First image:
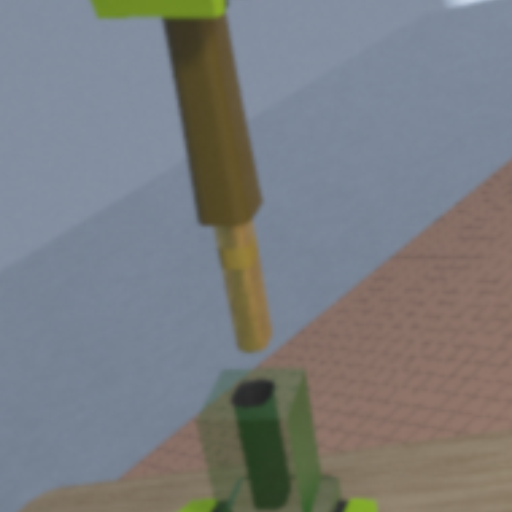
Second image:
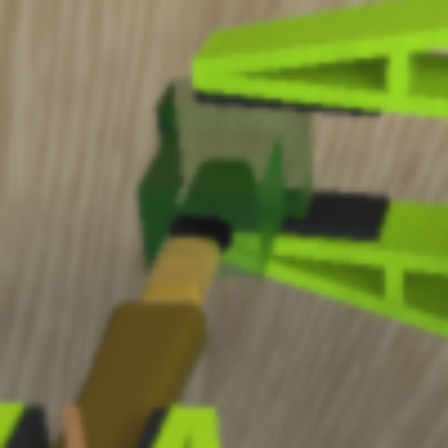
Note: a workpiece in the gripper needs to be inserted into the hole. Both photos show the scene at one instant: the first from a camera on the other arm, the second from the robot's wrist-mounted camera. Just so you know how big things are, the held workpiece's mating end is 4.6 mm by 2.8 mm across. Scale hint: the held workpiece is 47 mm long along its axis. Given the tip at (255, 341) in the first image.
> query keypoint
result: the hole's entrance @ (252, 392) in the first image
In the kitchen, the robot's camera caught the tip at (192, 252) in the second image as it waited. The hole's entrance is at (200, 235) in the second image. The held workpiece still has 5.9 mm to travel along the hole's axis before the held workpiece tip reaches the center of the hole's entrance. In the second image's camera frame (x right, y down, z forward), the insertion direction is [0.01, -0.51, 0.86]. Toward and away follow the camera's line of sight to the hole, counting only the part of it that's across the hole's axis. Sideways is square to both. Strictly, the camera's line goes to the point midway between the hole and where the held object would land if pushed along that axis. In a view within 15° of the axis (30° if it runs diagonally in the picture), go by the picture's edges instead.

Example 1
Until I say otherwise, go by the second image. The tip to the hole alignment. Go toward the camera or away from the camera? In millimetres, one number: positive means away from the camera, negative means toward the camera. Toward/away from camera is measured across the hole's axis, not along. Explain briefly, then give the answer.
The second image: tip at (192, 252), hole at (200, 235)
The first image: tip at (255, 341), hole at (252, 392)
Let g be the gap along the axis, d the offset away from the second image's camera, and s the offset to the right in the second image
s ≈ 0.0 mm
In the second image it looks 1.6 mm out along the axis: 0.49 g + 0.87 d = 1.6
In the first image it looks 4.7 mm out along the axis: 0.88 g + 0.32 d - 0.35 s = 4.7
Solving: g = 5.9 mm, d = -1.5 mm
Answer: 1.5

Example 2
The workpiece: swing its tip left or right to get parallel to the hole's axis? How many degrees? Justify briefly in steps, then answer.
Tip at (192, 252)
20 mm back along its center line: (137, 378)
If it were straight, that would be at (137, 378)
The difference has a component of 0.1 px left
At about 14.14 px/mm, that's 0.1 / 14.14 = 0.0 mm
Its back end leans asin(0.0 / 20) = 0° that way
Answer: 0°
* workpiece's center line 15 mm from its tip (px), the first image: (226, 184)
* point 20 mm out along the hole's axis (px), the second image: (148, 352)
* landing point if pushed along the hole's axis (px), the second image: (206, 221)
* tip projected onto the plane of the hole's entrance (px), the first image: (265, 395)

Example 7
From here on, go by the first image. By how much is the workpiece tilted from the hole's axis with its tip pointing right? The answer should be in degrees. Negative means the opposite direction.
0

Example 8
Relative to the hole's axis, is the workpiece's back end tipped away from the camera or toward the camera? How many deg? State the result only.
0°
